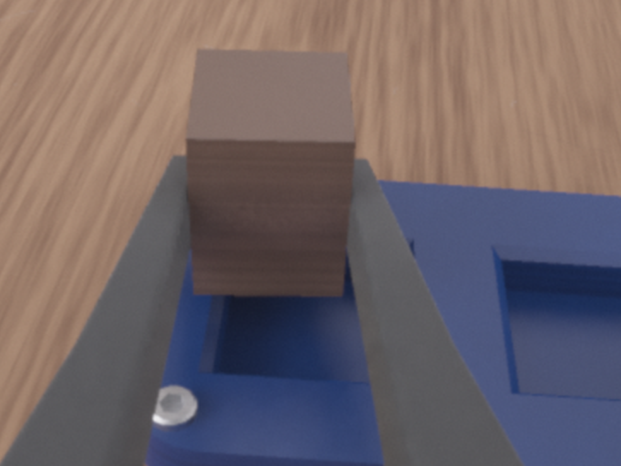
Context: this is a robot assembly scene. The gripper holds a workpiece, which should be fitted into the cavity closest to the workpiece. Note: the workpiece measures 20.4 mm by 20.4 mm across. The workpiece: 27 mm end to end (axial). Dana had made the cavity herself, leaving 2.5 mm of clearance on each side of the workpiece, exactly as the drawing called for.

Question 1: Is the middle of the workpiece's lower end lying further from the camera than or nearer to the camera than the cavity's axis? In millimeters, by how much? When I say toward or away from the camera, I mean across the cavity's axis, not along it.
further, 9 mm
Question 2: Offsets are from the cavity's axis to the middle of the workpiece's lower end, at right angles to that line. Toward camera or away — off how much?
9 mm away from the camera.
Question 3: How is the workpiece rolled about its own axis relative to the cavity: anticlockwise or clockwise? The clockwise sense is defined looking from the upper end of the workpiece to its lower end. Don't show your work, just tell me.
anticlockwise
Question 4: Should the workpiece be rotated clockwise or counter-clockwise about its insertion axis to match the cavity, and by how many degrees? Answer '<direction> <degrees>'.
clockwise 4.3
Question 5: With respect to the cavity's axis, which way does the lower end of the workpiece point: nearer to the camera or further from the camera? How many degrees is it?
further, 0.1°
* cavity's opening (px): [314, 300]
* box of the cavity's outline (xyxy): [211, 234, 407, 377]
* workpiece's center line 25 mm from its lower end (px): [271, 103]
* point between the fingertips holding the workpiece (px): [270, 181]
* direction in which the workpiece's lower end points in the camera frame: [-0.05, 0.76, 0.65]
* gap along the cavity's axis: 2 mm
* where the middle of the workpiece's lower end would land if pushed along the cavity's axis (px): [268, 254]
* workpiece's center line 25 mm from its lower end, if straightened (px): [271, 102]
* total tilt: 0.1°
